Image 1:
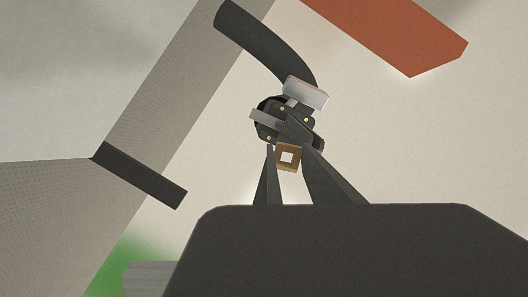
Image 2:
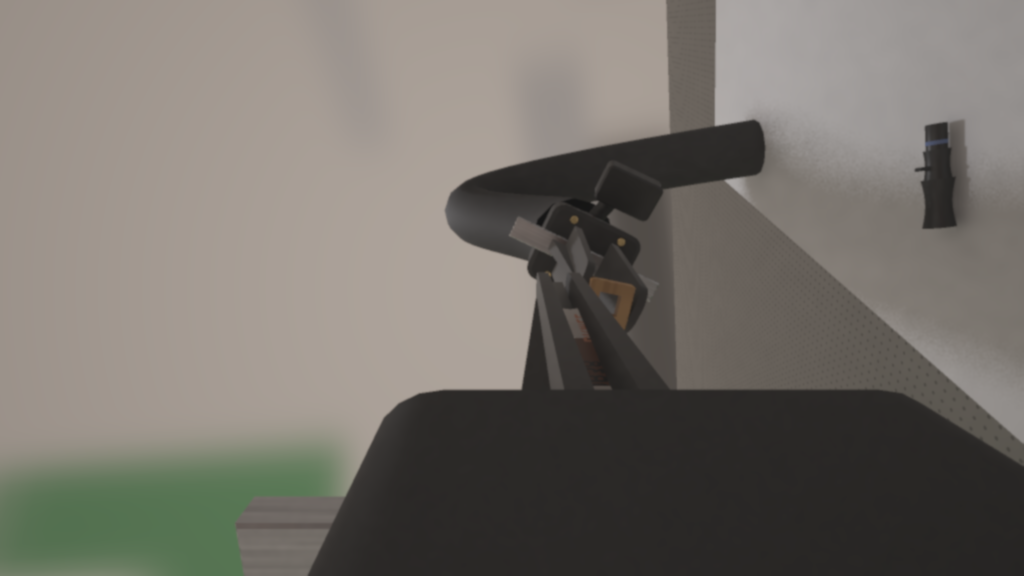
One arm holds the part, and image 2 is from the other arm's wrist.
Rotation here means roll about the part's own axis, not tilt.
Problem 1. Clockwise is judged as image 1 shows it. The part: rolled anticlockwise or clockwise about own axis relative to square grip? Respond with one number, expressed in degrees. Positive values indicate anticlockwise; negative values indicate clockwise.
-13

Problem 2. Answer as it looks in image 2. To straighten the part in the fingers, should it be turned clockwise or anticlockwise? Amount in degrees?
Clockwise, 13 degrees
